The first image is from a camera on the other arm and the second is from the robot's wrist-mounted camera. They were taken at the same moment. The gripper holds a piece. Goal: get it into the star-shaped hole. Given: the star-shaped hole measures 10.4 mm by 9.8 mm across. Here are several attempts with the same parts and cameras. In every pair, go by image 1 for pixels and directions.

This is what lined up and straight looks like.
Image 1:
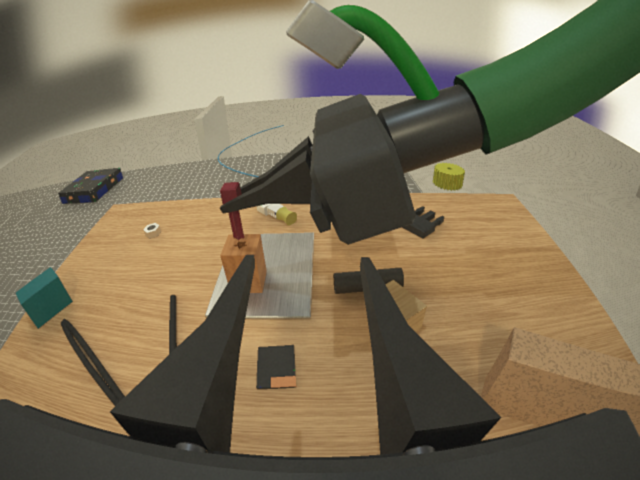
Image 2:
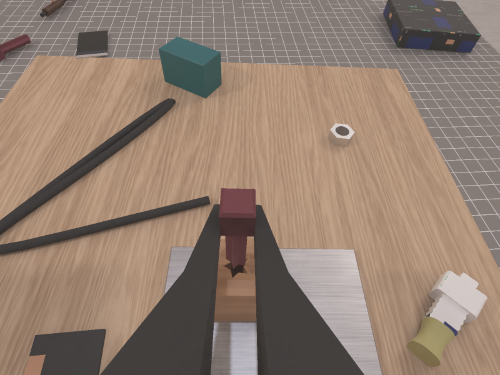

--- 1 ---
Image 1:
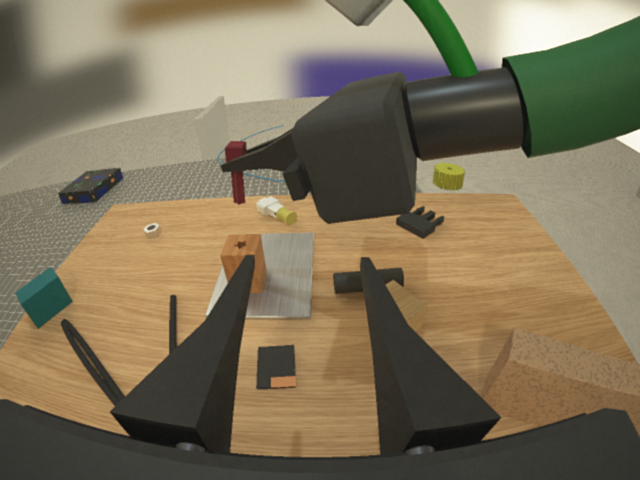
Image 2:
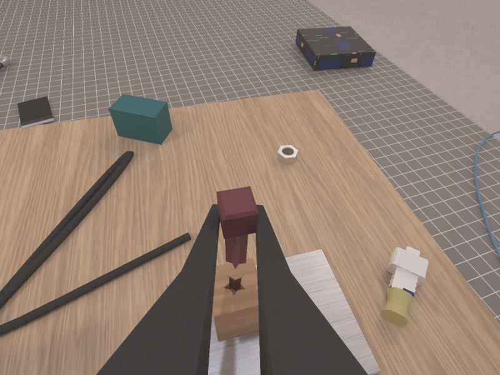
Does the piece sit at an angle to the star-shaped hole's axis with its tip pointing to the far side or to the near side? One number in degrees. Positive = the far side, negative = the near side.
2
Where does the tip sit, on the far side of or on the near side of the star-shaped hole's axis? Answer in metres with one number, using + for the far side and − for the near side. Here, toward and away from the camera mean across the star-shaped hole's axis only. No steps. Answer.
-0.0019
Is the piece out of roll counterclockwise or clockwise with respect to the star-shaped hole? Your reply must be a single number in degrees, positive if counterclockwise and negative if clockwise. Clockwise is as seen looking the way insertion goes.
-2
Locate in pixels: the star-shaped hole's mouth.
(240, 244)
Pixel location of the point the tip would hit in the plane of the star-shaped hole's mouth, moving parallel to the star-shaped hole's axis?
(247, 244)

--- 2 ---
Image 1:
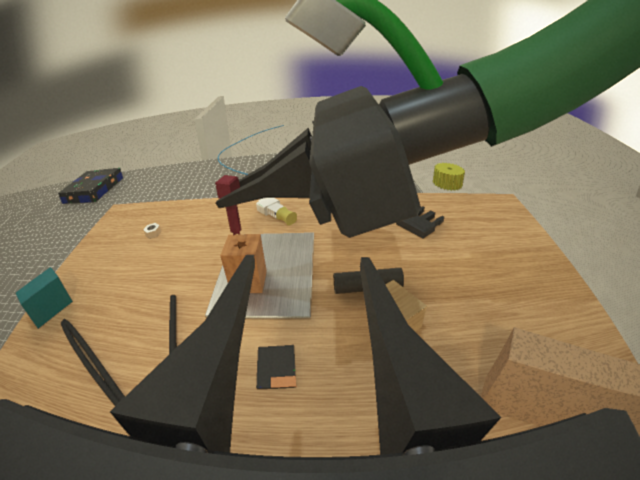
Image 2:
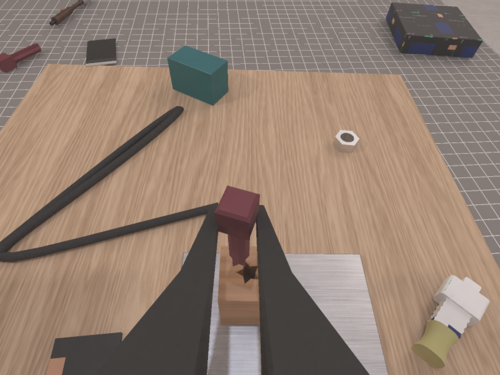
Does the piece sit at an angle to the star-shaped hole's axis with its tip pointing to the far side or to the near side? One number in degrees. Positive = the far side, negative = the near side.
1
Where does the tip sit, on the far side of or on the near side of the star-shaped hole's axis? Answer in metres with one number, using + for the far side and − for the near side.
-0.0040
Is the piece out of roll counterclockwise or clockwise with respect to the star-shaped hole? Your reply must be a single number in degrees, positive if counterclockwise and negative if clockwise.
-18
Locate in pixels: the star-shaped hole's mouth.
(240, 244)
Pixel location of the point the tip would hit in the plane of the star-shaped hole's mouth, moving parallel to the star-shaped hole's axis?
(239, 247)

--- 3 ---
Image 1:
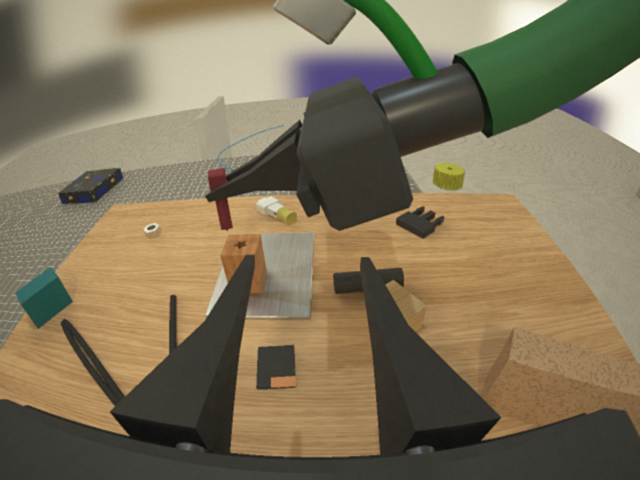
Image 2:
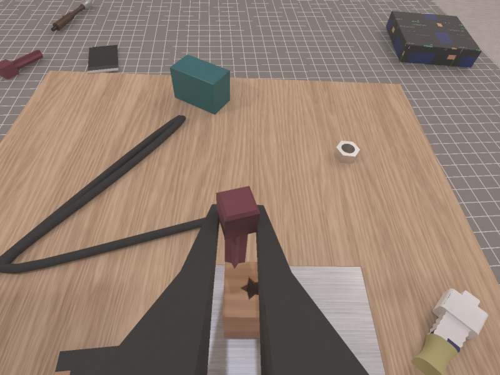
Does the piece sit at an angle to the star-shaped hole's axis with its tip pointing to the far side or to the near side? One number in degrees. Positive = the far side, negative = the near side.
-1
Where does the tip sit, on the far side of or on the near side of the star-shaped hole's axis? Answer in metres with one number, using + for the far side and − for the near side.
-0.0062
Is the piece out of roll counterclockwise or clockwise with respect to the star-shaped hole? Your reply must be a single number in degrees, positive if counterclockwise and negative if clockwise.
17
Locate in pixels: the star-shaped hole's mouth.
(240, 244)
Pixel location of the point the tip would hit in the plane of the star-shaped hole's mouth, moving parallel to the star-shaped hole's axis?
(232, 251)

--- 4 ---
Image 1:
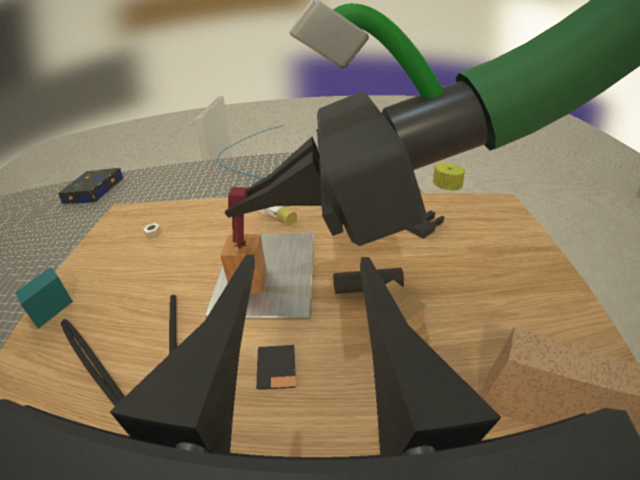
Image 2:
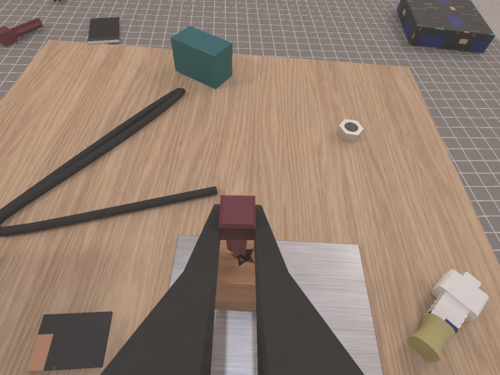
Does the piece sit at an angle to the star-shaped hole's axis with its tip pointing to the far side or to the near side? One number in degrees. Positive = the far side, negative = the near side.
4
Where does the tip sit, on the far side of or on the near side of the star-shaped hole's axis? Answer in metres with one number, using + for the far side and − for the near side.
-0.0026
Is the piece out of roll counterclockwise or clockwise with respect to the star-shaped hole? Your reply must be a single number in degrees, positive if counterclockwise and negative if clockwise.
2
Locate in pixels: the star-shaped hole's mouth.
(240, 244)
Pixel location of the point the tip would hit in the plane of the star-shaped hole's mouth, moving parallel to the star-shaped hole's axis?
(239, 246)

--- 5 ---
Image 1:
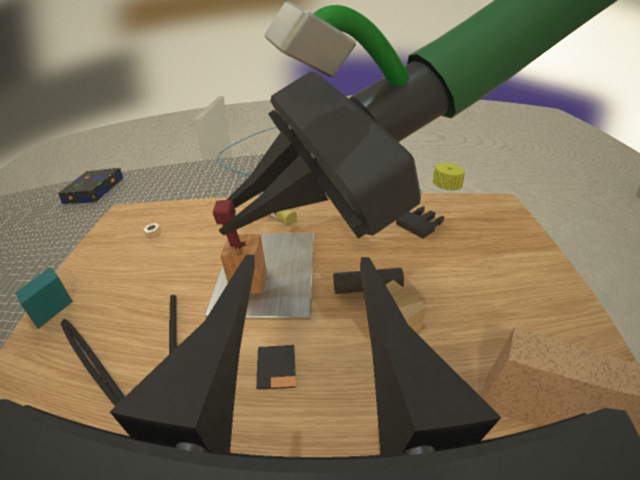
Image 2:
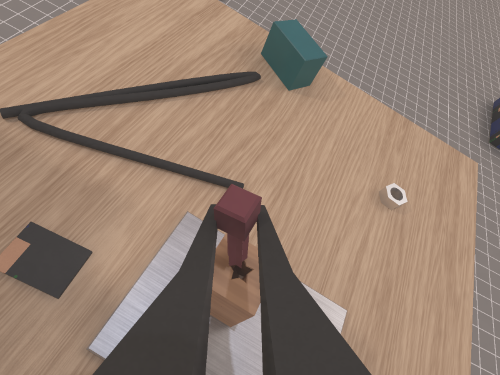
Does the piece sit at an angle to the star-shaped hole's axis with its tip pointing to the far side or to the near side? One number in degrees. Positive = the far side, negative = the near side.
16
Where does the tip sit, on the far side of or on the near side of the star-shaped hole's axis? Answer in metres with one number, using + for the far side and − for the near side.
-0.0027
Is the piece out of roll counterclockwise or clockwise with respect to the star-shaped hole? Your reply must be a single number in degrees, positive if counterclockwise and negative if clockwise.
-2
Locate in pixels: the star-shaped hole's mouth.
(240, 244)
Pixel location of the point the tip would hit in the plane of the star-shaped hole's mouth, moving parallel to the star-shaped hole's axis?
(236, 247)
